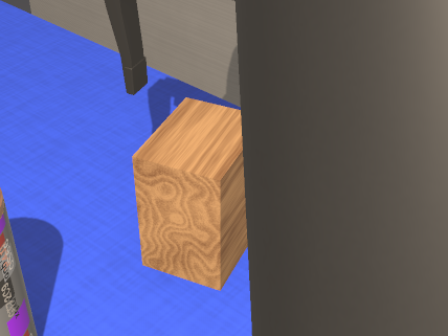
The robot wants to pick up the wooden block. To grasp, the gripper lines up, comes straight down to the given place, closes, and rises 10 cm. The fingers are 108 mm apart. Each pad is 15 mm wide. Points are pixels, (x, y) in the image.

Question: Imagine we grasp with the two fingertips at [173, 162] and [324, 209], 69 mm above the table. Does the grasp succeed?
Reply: No.
